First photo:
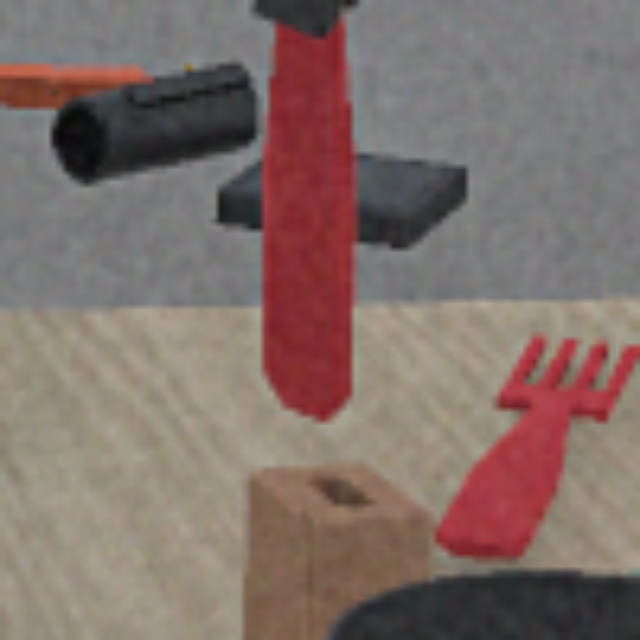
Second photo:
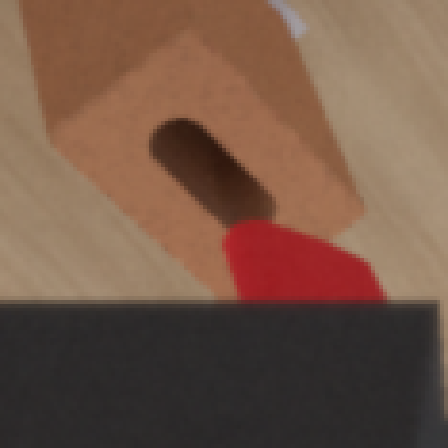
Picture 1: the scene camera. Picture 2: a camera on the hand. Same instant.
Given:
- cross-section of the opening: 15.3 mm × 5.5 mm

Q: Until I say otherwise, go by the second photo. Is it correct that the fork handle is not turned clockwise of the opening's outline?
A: Yes

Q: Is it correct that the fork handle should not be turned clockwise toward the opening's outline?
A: No

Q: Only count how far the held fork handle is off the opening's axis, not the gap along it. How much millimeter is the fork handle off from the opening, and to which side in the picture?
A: 4.8 mm to the right

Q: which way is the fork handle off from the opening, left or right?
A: right

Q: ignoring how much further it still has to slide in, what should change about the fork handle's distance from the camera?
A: make it closer

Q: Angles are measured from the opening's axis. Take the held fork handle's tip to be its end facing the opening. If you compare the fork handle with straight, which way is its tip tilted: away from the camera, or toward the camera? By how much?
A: Away from the camera, 10 degrees

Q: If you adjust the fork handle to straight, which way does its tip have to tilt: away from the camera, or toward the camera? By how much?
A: Toward the camera, 10 degrees

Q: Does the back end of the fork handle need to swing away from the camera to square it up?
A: Yes
